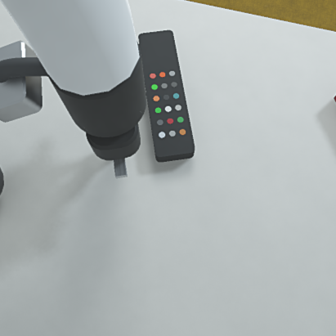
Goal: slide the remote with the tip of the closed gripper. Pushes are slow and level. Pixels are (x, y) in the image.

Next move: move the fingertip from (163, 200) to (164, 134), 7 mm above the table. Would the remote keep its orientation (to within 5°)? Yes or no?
Yes
